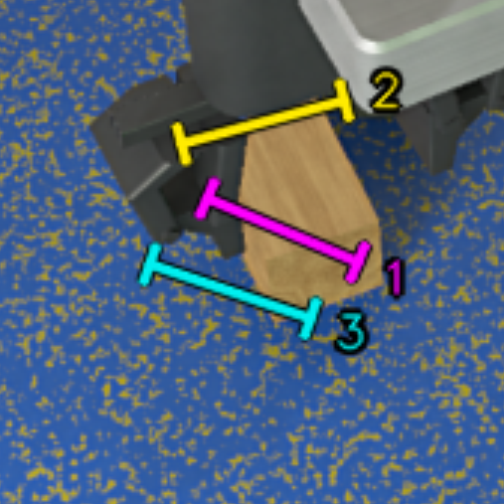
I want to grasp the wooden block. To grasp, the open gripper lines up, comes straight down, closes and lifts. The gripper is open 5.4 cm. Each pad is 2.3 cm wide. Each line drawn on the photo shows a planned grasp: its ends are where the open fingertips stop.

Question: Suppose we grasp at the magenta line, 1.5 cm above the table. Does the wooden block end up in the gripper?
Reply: No.
